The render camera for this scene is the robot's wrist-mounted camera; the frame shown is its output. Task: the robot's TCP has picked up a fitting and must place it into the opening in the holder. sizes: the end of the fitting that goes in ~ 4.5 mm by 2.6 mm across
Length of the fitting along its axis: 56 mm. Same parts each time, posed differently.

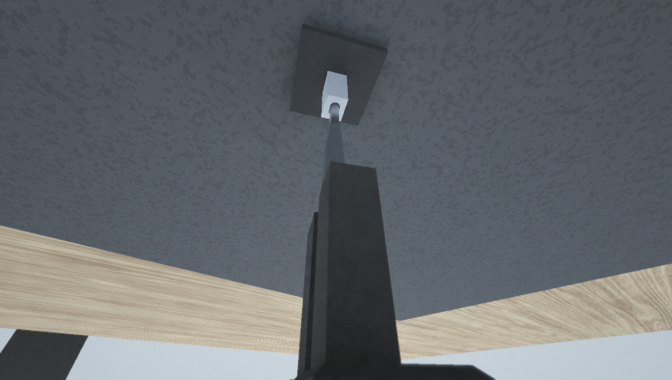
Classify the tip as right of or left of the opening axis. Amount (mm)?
0.0 mm
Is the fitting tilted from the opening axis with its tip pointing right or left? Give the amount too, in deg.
0 deg
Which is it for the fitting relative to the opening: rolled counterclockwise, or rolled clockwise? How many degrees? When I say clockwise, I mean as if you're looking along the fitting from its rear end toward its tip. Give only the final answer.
0 deg
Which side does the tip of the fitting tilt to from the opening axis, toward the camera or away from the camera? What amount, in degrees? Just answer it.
0 deg
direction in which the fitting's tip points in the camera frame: [0.00, -0.78, 0.62]
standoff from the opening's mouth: 0.2 mm

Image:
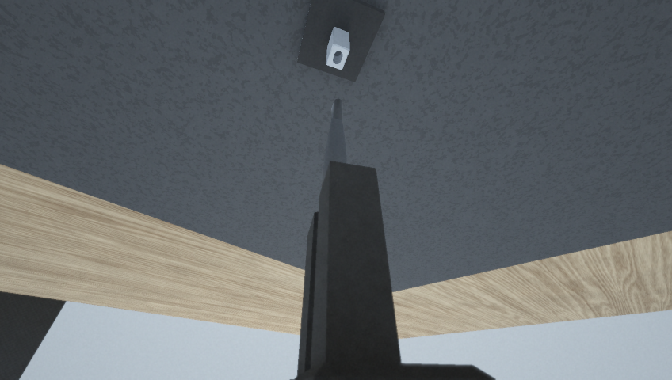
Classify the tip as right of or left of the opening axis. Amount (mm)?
0.0 mm
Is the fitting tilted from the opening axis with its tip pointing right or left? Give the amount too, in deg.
right, 1 deg
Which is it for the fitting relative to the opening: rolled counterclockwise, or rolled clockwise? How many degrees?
clockwise, 1 deg
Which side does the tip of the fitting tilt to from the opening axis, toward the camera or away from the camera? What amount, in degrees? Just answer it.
toward, 2 deg
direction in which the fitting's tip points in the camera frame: [0.02, -0.82, 0.58]
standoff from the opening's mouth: 29.6 mm

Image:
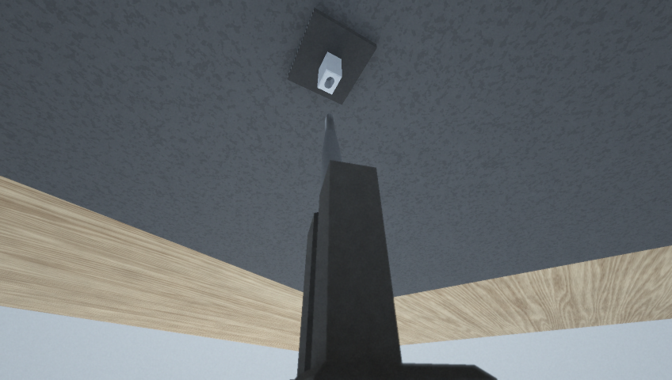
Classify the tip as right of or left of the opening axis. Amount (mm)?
right, 0.3 mm
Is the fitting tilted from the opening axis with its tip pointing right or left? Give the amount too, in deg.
left, 2 deg
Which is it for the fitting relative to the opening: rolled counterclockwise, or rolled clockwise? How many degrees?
counterclockwise, 11 deg
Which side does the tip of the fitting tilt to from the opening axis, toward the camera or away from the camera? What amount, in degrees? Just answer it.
away, 5 deg
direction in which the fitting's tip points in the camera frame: [-0.05, -0.73, 0.69]
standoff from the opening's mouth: 25.1 mm

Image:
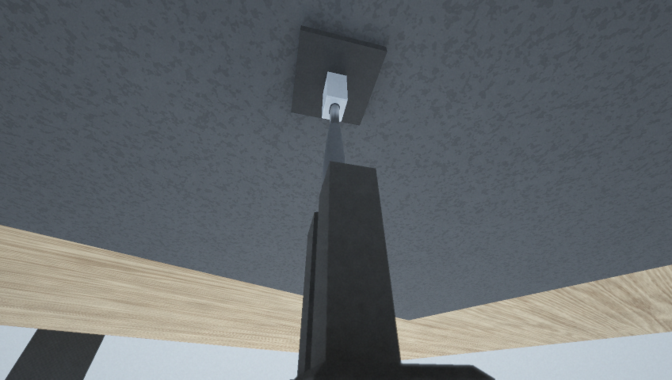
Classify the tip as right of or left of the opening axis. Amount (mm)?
0.0 mm
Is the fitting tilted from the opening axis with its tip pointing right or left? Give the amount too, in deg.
0 deg
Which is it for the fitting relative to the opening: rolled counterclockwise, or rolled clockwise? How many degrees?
0 deg
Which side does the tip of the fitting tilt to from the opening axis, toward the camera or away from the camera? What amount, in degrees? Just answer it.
0 deg
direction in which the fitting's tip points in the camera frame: [0.00, -0.78, 0.62]
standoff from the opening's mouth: 0.1 mm

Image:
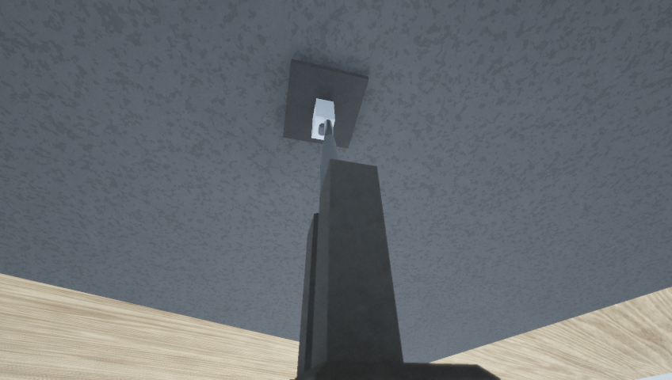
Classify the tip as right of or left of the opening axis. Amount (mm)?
right, 1.9 mm
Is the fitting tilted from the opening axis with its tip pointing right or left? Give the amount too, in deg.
left, 1 deg
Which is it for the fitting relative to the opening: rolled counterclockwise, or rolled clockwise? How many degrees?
counterclockwise, 28 deg
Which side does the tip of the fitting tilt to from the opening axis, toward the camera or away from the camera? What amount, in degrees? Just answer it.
toward, 1 deg
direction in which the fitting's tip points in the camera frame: [-0.05, -0.69, 0.72]
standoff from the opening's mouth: 1.4 mm

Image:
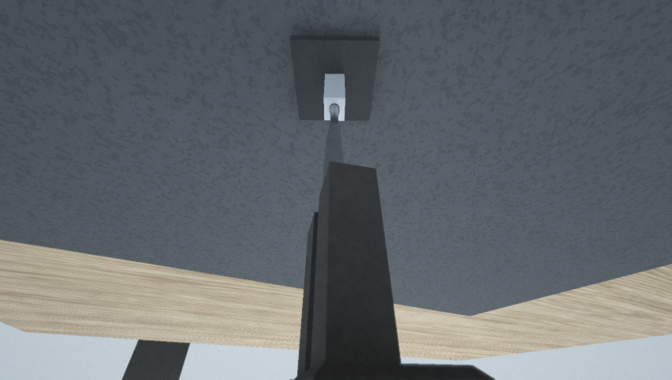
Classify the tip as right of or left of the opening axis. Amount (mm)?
0.0 mm
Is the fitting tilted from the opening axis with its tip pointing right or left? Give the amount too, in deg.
0 deg
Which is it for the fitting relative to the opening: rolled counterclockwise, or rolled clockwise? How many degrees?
0 deg
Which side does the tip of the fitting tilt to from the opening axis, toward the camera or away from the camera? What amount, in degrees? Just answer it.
0 deg
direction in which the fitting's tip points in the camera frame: [0.00, -0.78, 0.62]
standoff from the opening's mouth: 0.2 mm

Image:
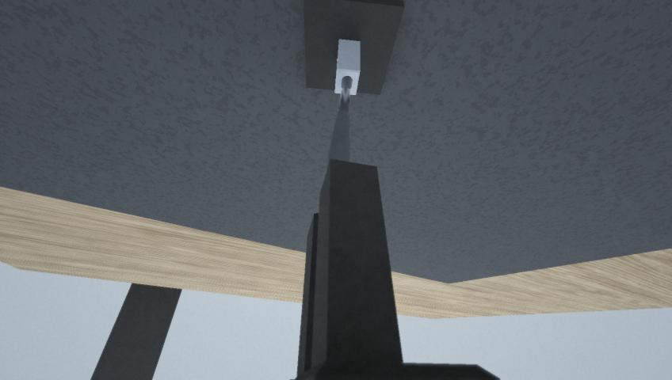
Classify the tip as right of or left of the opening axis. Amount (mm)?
left, 0.4 mm
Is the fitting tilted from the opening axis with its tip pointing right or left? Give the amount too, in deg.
right, 2 deg
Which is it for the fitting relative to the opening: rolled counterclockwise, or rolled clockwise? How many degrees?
clockwise, 8 deg
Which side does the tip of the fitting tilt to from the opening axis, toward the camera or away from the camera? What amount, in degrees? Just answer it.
toward, 1 deg
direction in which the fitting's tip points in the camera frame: [0.08, -0.87, 0.49]
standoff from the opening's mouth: 2.0 mm

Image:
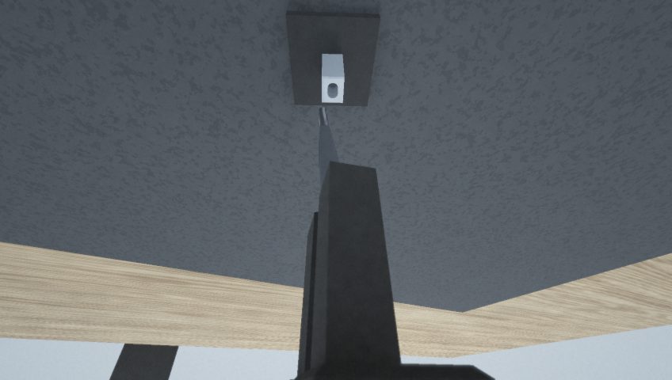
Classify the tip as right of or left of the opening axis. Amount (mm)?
left, 3.2 mm
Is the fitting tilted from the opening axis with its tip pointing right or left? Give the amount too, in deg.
left, 5 deg
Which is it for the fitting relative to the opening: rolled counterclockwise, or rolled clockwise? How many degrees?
clockwise, 1 deg
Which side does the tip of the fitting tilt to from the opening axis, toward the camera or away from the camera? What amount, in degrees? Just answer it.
away, 1 deg
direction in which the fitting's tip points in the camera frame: [-0.10, -0.77, 0.63]
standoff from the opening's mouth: 1.3 mm
